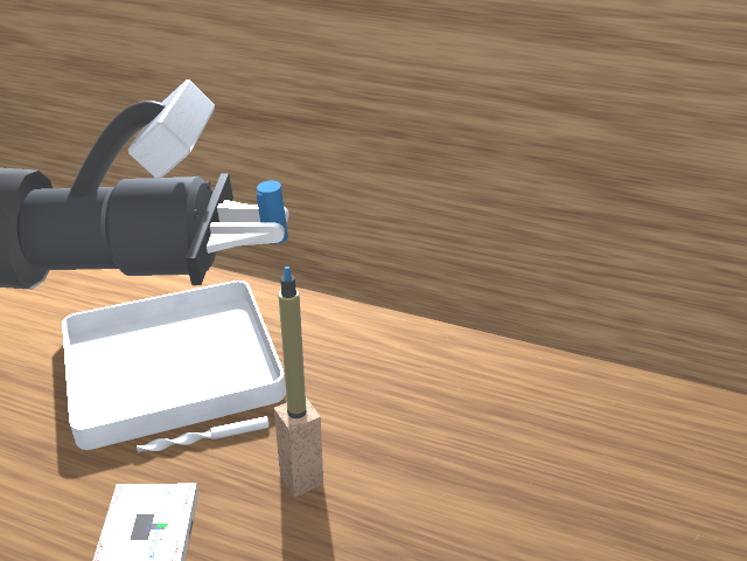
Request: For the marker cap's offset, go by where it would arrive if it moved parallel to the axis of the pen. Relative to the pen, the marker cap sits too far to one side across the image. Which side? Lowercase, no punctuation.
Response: left
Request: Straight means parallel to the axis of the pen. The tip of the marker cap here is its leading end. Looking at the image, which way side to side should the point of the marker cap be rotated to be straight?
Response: Left
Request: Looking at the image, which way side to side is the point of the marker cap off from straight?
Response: Right
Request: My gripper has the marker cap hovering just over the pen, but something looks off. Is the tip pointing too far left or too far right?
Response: Too far right.
